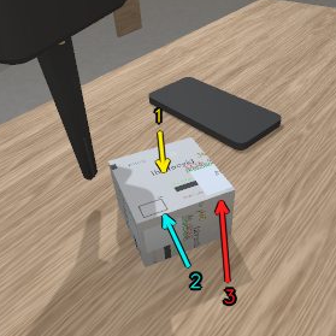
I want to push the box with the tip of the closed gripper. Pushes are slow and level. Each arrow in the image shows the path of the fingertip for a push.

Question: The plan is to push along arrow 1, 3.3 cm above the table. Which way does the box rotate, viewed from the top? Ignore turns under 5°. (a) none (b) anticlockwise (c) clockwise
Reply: a
